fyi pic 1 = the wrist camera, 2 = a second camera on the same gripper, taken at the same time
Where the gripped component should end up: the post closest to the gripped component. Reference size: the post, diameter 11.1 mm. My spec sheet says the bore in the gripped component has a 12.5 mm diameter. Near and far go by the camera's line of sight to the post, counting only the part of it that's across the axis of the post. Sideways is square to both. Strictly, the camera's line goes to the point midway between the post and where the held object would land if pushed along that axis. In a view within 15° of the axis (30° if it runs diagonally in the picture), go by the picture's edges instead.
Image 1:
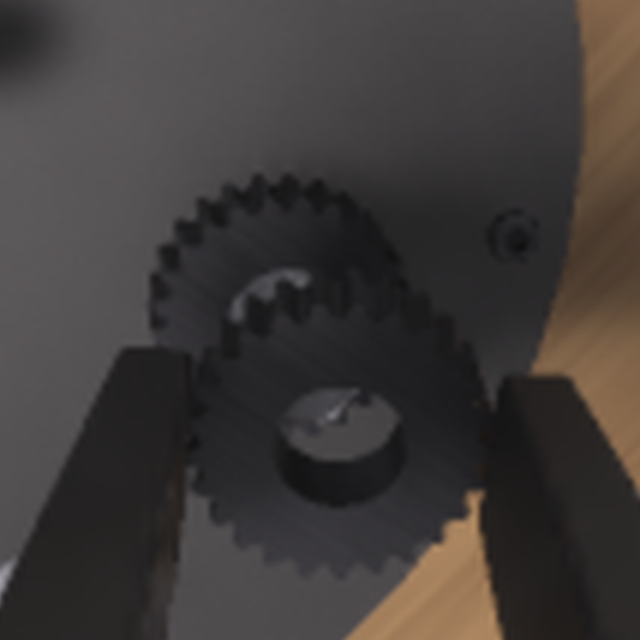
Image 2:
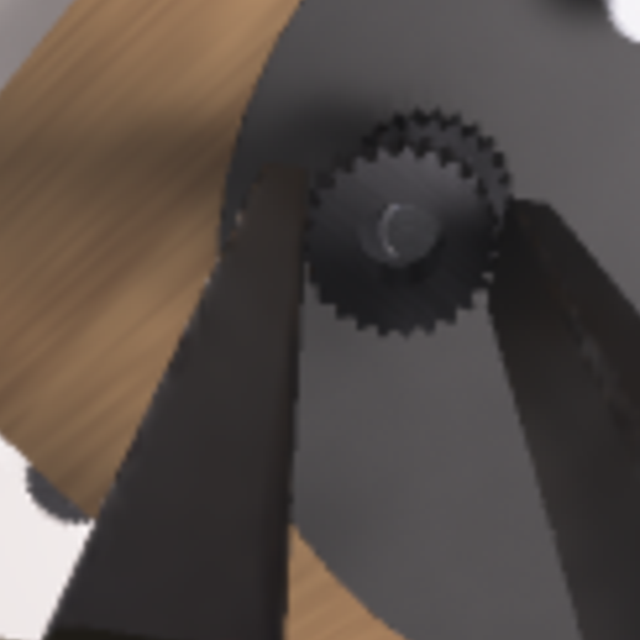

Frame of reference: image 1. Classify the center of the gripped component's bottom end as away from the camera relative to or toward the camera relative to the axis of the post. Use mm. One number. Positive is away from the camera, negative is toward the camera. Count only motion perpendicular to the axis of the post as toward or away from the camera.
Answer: 2.4
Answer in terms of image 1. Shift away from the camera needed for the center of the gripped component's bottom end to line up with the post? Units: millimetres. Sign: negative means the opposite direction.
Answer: -2.4
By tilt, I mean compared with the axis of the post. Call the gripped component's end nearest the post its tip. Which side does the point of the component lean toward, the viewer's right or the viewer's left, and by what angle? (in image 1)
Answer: The viewer's right, 8.5°
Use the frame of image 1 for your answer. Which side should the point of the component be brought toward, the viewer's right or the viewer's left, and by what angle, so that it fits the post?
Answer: The viewer's left, 8.5°
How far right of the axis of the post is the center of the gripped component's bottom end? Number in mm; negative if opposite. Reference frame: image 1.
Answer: 1.9
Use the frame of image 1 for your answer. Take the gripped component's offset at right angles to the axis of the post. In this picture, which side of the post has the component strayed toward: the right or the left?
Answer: It has strayed toward the right.
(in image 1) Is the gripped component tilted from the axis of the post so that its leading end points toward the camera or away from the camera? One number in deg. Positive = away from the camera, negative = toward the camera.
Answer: 3.6
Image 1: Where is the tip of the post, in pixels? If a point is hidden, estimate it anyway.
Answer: (306, 380)
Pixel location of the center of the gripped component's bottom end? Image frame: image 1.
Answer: (337, 405)
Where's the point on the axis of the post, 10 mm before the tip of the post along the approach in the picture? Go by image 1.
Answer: (324, 426)
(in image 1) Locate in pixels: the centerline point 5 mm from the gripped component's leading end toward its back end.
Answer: (338, 428)
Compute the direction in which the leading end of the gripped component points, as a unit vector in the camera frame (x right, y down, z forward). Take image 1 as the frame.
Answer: [0.03, -0.33, 0.94]
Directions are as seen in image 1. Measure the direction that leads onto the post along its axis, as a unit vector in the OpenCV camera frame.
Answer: [-0.13, -0.33, 0.93]
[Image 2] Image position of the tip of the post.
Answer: (415, 232)
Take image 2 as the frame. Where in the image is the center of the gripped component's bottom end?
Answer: (397, 225)
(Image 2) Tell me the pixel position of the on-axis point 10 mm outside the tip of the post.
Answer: (409, 253)
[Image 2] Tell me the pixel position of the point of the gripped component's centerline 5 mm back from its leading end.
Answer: (399, 236)
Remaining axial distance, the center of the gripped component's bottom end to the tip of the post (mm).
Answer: 2.6 mm
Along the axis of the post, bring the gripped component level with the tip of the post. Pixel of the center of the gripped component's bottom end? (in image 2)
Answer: (399, 220)
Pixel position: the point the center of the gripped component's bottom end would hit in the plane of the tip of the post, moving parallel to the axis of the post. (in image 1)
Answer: (332, 393)
